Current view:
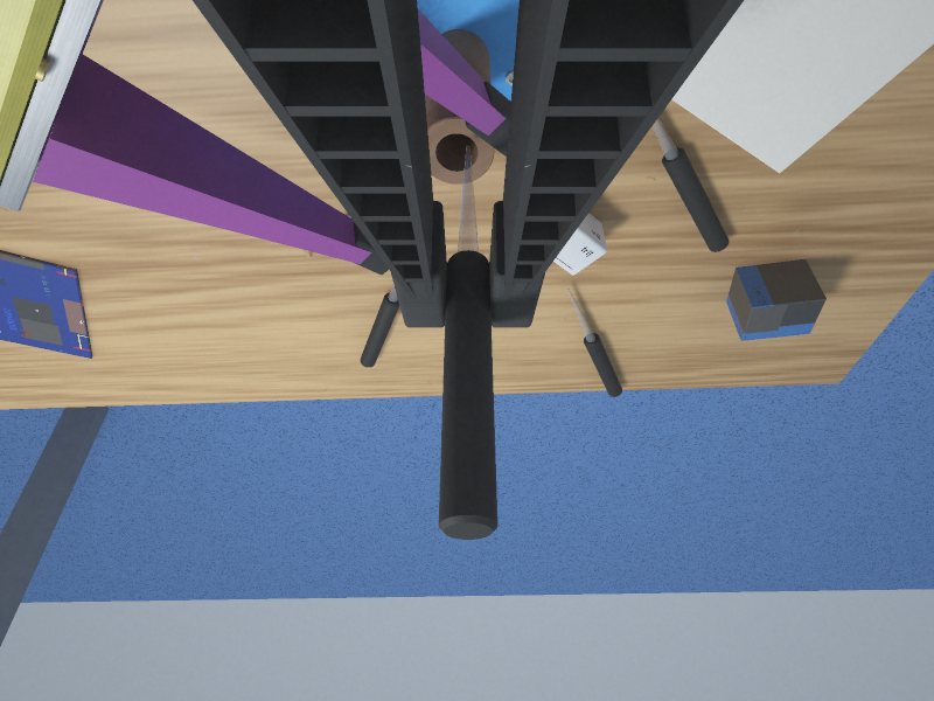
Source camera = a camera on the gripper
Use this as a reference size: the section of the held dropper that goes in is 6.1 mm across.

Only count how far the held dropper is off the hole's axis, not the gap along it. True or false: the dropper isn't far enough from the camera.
True

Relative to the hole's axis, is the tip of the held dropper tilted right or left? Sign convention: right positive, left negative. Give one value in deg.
0

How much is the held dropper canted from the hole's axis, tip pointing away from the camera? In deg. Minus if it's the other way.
0

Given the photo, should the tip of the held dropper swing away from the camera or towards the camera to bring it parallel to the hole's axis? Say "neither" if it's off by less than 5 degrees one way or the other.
neither

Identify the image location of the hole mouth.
(456, 153)

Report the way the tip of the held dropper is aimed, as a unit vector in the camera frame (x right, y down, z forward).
[0.00, -0.80, 0.60]

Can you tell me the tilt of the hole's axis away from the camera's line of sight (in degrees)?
33

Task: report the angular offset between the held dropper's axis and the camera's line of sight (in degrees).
33

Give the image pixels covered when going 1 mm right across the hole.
3.1

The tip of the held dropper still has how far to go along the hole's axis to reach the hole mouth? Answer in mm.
4.1 mm

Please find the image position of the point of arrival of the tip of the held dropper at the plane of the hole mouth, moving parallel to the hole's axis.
(468, 139)

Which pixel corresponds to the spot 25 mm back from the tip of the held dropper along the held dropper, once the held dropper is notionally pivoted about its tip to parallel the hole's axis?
(468, 196)
